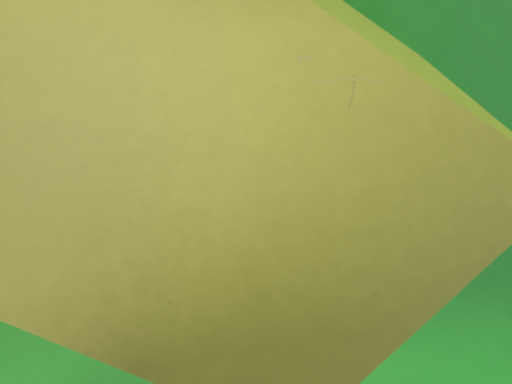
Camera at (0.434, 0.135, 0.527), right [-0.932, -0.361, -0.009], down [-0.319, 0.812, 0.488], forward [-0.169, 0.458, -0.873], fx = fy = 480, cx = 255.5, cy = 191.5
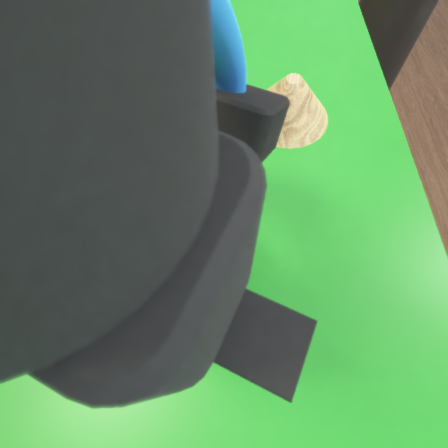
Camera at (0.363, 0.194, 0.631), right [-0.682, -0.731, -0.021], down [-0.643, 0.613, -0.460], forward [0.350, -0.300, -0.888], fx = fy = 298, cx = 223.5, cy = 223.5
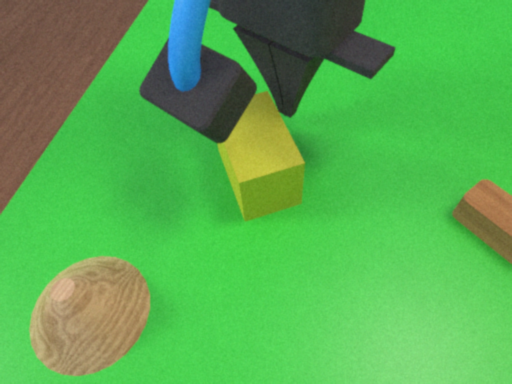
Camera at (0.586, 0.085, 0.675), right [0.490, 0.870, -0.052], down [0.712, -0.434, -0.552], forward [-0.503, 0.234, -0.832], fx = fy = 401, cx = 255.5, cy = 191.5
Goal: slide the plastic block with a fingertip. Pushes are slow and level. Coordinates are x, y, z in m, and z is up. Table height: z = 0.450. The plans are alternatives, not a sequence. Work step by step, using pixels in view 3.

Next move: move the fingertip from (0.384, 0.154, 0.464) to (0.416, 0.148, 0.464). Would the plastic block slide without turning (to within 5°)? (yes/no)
Center of mass: (256, 155)
Path: (218, 113) to (230, 144)
Looking along the push, its line passes 0.012 m right of the center of mass.
Pushing on the right turns it counterclockwise.
Answer: no

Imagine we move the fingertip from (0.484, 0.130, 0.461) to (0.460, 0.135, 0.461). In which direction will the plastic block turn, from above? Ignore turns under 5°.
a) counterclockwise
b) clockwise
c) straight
Center of mass: (256, 155)
Path: (257, 234) to (244, 201)
Looking along the push, its line passes 0.017 m left of the center of mass.
Pushing on the left turns it clockwise.
Answer: b

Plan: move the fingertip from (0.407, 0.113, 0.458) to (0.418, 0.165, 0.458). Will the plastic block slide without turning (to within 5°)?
Center of mass: (256, 155)
Path: (181, 162) to (253, 143)
Looking along the push, its line passes 0.023 m left of the center of mass.
Pushing on the left turns it clockwise.
Answer: No.

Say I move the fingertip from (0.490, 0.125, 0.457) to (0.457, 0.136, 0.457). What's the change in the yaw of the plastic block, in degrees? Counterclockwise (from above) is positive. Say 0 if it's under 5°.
Center of mass: (256, 155)
Path: (254, 249) to (243, 200)
Looking along the push, its line passes 0.014 m left of the center of mass.
Pushing on the left turns it clockwise.
Answer: -21
